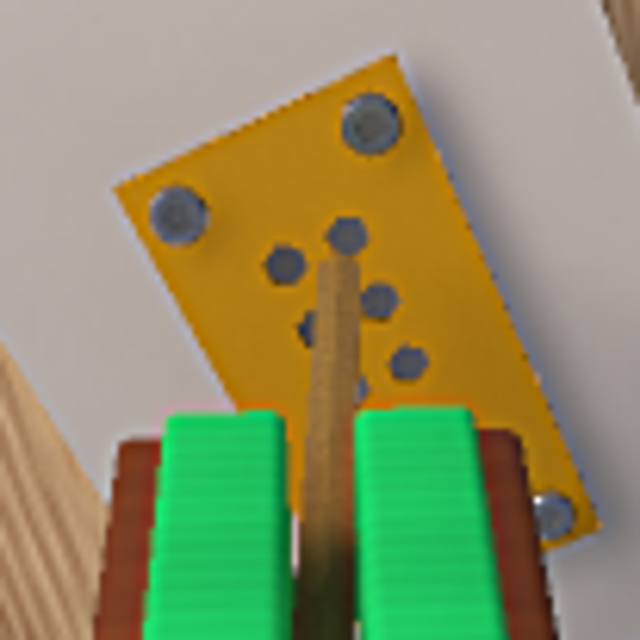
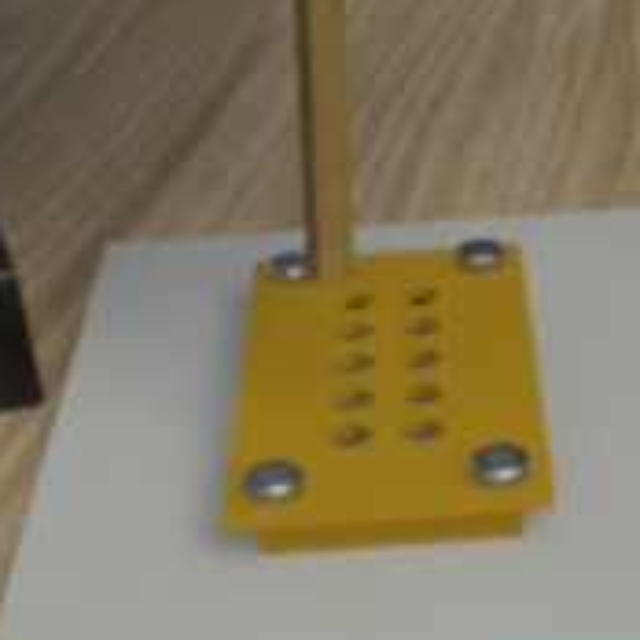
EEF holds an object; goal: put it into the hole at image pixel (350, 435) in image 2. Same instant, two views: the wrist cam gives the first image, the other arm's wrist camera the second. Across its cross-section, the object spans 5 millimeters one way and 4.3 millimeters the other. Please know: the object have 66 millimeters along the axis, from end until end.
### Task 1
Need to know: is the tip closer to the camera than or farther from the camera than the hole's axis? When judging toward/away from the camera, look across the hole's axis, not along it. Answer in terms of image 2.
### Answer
closer
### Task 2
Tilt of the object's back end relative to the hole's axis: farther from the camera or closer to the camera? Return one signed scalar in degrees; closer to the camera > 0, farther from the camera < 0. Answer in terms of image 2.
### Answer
-4
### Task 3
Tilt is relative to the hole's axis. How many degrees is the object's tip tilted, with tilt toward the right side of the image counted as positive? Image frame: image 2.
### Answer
-4°
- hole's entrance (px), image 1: [347, 238]
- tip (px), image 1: [339, 273]
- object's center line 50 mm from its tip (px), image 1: [327, 549]
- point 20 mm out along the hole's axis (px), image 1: [351, 296]
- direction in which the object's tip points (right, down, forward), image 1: [-0.02, -0.58, 0.81]
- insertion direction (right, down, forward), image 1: [-0.05, -0.50, 0.87]
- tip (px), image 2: [330, 279]
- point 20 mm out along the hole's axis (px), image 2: [331, 269]
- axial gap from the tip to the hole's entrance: 0.020 m
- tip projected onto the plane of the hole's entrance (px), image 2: [350, 447]
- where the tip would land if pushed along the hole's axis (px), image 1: [337, 216]
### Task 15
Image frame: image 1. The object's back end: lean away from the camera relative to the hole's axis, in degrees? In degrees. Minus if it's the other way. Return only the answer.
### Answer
6
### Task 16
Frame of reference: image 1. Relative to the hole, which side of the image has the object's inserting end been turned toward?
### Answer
Right
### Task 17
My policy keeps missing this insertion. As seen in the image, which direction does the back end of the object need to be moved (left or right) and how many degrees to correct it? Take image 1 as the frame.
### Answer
Right, 2 degrees
